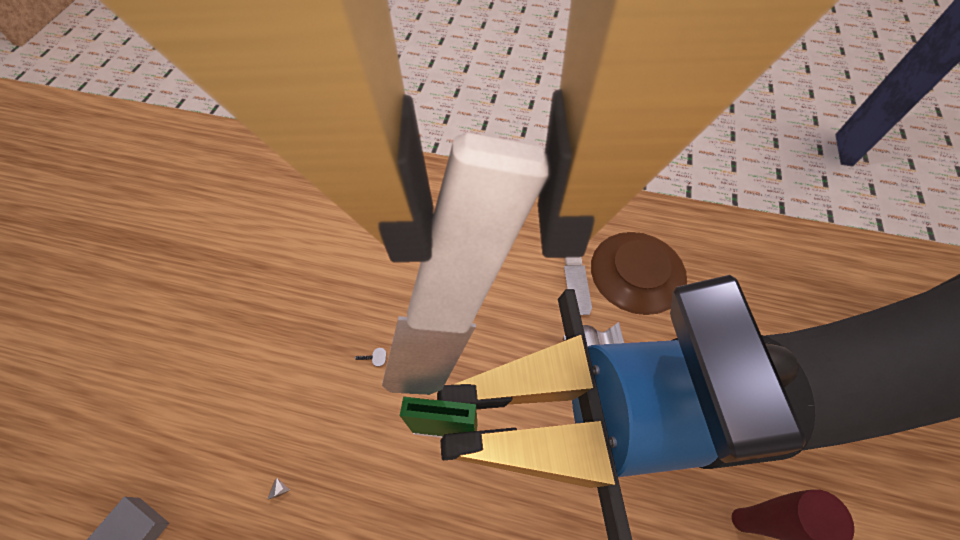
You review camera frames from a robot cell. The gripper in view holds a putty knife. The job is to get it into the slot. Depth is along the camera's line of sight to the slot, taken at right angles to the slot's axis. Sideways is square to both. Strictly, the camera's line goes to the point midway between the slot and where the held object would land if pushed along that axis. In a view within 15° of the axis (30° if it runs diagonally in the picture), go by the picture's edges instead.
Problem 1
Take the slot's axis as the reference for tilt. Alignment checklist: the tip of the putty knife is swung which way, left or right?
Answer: left
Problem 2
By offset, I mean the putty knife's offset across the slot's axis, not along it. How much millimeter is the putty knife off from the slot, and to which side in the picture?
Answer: 7.4 mm to the left
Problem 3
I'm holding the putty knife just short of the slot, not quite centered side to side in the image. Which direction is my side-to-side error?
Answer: Leftward.
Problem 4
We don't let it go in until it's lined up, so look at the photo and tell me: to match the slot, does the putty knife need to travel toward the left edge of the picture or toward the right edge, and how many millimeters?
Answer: Toward the right edge, 7.4 mm
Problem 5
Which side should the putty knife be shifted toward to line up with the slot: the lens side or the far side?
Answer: the lens side
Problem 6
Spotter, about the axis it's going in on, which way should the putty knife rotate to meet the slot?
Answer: Clockwise
